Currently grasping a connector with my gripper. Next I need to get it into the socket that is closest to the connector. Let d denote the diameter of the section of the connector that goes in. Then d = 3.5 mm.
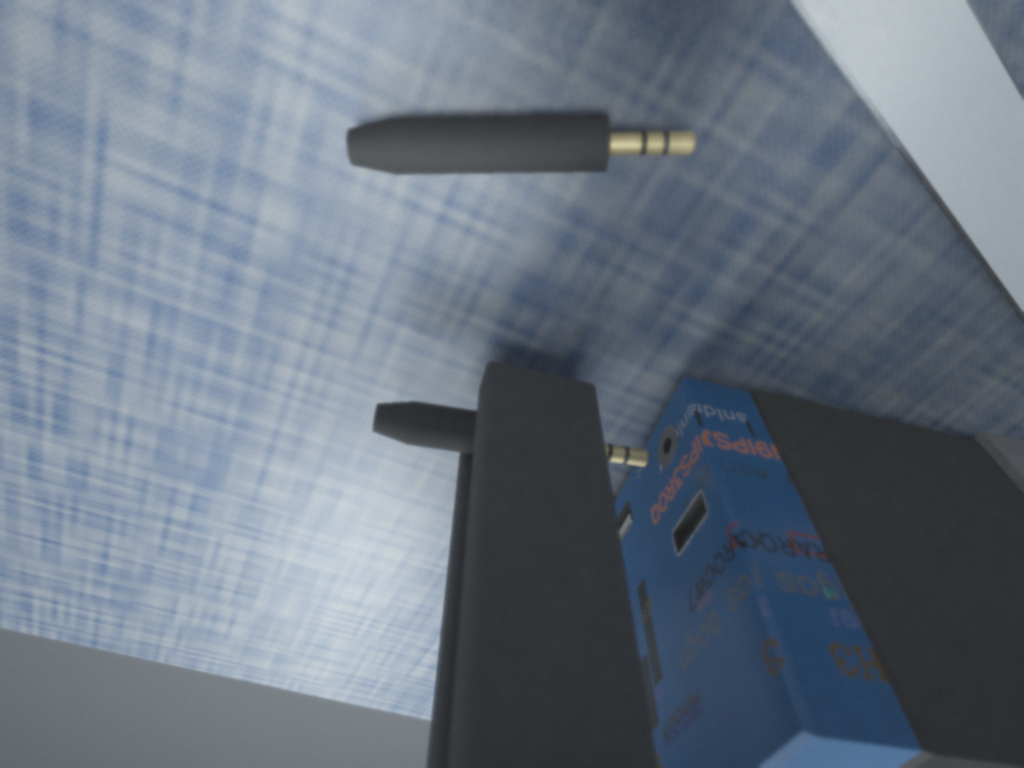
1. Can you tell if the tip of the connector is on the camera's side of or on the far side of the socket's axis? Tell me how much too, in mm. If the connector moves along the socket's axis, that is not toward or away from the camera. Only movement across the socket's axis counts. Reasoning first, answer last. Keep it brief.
Tip at (646, 458), socket at (667, 445)
Gap along the axis ≈ 4.8 mm
Pushed straight in, it lands at (668, 462)
Its miss has a component of 4.6 px towards the camera
Scale that way ≈ 2.03 px/mm
Offset = 4.6 / 2.03 = 2.3 mm
Answer: Camera's side, 2.3 mm
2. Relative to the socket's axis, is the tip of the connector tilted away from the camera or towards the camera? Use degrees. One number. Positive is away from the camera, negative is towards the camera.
-3
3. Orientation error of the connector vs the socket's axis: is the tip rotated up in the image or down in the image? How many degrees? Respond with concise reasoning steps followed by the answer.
Tip at (646, 458)
50 mm back along its center line: (401, 421)
If it were straight, that would be at (403, 408)
The difference has a component of 13.5 px down in the image
At about 5.21 px/mm, that's 13.5 / 5.21 = 2.6 mm
Its tail end leans asin(2.6 / 50) = 3° that way, so its tip points up in the image
Answer: Up, 3°
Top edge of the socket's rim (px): (669, 436)
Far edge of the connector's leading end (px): (645, 457)
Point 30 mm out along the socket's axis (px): (529, 416)
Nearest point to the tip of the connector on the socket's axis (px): (645, 441)
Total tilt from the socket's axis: 4°
